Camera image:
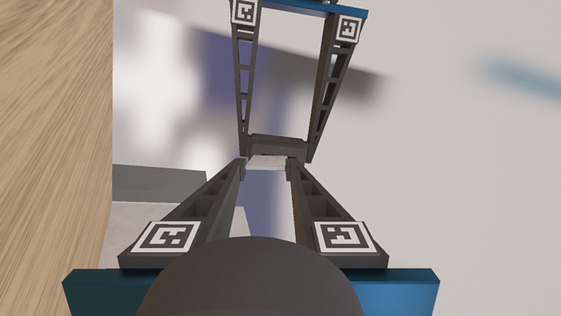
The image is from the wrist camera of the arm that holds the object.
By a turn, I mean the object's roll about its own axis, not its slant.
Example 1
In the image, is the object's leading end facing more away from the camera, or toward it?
away
